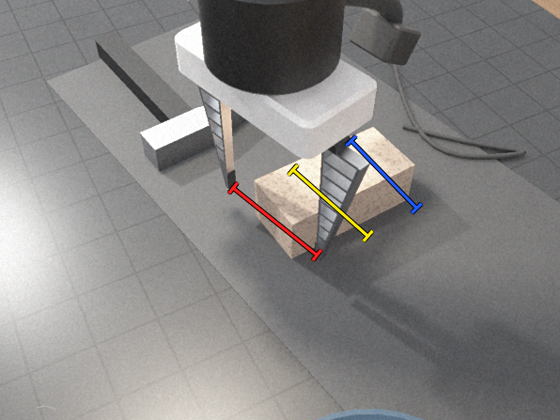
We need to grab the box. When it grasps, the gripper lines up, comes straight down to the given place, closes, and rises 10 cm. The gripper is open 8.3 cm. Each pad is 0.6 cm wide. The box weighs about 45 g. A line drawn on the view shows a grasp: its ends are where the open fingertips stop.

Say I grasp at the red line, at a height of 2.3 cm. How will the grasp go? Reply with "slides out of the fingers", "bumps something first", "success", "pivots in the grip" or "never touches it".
slides out of the fingers
